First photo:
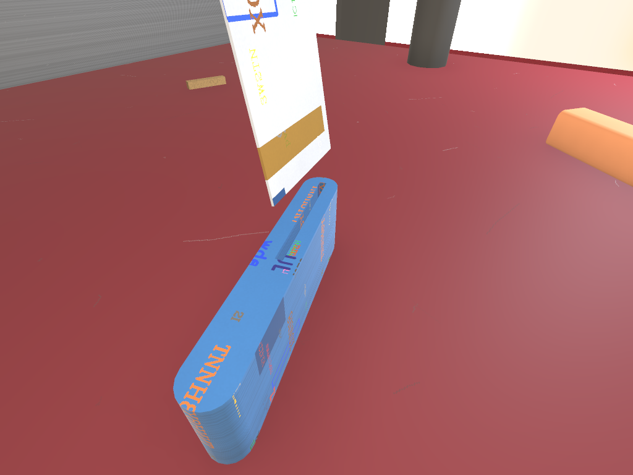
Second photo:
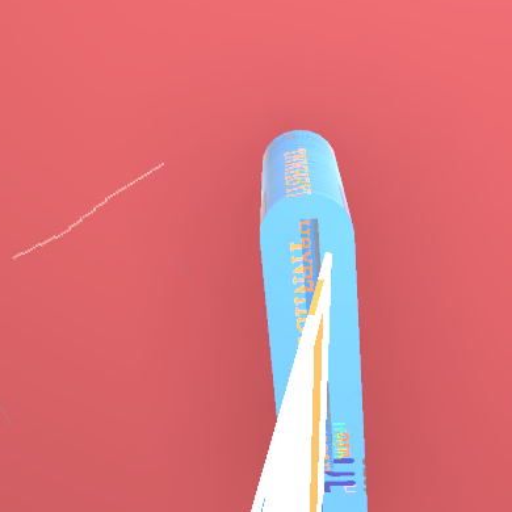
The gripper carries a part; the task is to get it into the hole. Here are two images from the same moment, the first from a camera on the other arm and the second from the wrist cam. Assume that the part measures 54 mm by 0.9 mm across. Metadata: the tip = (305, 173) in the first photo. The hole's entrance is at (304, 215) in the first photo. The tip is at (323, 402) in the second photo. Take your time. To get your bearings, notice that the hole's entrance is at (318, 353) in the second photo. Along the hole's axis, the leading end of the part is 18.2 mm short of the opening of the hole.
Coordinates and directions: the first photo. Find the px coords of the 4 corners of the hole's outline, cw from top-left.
(319, 182), (326, 183), (282, 260), (274, 258)
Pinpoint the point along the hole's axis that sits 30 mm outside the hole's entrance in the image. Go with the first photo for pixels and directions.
(302, 148)
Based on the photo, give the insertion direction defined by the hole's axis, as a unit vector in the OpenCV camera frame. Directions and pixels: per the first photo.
[0.00, 0.77, 0.64]
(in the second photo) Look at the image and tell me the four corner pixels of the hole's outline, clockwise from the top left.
(299, 219), (317, 218), (334, 470), (318, 471)
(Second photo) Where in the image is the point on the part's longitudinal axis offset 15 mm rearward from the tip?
(311, 464)
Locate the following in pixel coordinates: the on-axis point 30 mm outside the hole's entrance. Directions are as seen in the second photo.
(330, 471)
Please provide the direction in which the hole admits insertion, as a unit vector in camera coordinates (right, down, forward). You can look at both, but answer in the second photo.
[0.10, -0.34, 0.94]
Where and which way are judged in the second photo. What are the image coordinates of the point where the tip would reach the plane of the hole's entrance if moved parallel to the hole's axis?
(317, 339)
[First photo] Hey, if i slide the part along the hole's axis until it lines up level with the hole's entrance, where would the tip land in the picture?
(306, 211)
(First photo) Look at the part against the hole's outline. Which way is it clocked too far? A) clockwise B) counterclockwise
A
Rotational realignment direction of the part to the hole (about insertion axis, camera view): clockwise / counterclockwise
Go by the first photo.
counterclockwise
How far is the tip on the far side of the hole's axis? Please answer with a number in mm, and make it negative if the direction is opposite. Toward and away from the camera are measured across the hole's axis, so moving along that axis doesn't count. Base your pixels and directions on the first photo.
3
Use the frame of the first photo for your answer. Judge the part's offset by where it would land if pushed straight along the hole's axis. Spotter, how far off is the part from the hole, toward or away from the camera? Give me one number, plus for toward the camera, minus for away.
-3 mm
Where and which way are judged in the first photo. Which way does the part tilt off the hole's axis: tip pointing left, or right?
right
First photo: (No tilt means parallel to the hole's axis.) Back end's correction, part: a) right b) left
a
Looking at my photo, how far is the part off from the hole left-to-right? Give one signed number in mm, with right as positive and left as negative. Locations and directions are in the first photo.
+1 mm
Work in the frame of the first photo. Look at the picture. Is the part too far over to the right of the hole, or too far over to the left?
right
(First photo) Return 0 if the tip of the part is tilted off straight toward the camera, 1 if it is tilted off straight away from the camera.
0
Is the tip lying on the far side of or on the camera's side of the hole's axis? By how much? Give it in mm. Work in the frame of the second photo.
3 mm to the camera's side
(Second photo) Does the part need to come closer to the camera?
No.
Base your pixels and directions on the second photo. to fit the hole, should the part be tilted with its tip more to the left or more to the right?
left
